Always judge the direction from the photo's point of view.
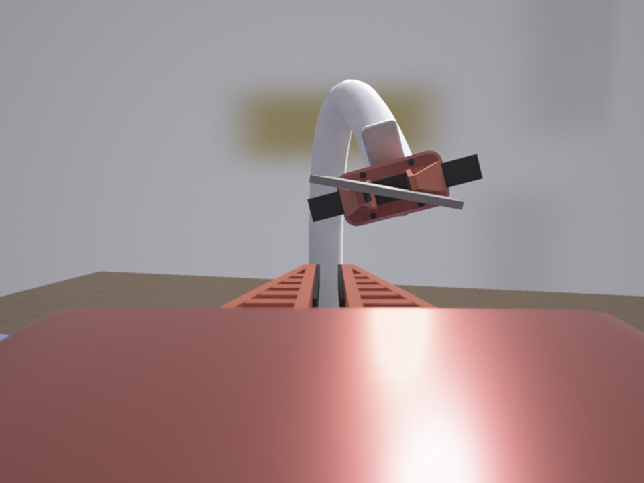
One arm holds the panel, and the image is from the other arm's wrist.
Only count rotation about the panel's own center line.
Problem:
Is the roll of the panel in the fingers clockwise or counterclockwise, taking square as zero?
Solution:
clockwise
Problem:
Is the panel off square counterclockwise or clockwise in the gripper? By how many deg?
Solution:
clockwise, 24.7°
